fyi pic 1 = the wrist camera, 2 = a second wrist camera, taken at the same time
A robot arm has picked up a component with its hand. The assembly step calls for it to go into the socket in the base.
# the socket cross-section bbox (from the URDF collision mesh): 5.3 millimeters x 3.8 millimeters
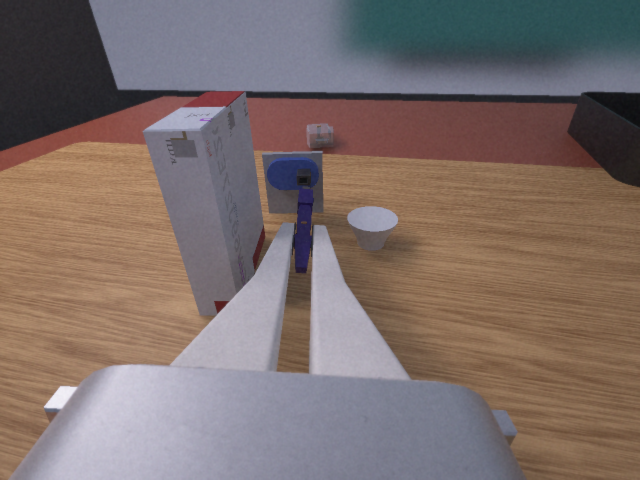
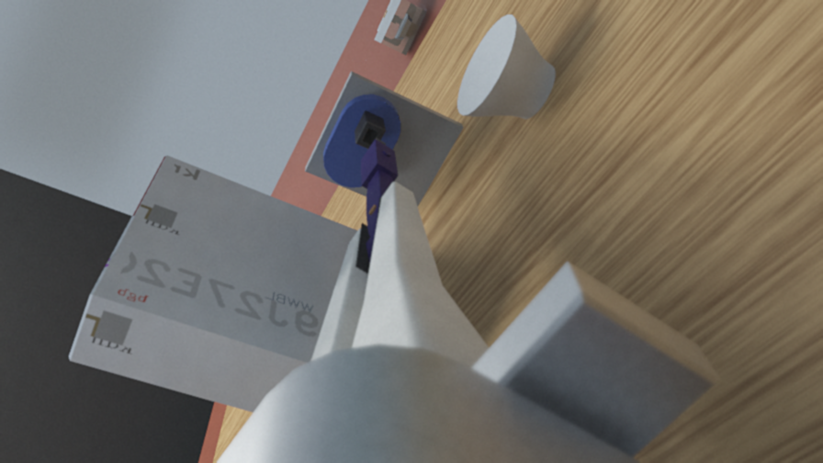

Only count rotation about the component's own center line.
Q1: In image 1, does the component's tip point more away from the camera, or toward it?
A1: Away
